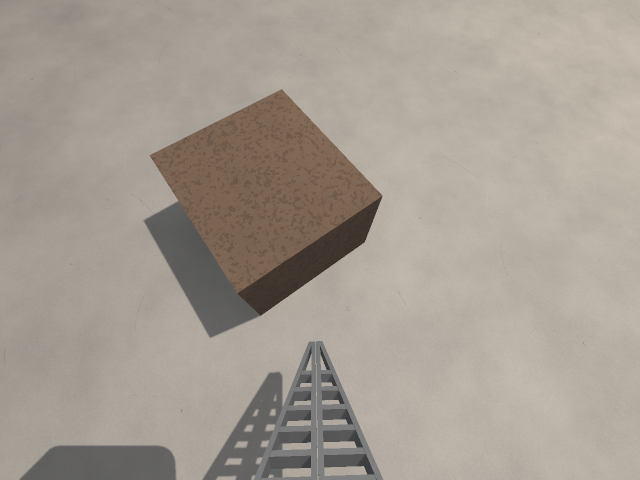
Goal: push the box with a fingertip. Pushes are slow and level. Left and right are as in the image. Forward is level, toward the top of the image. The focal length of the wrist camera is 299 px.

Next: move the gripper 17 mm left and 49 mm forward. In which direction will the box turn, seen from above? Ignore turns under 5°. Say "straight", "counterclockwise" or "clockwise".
straight

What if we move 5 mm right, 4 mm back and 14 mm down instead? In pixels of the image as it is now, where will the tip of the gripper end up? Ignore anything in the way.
(326, 358)

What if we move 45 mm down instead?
(316, 351)

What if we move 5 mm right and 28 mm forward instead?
(326, 275)

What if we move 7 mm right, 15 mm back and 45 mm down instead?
(328, 381)
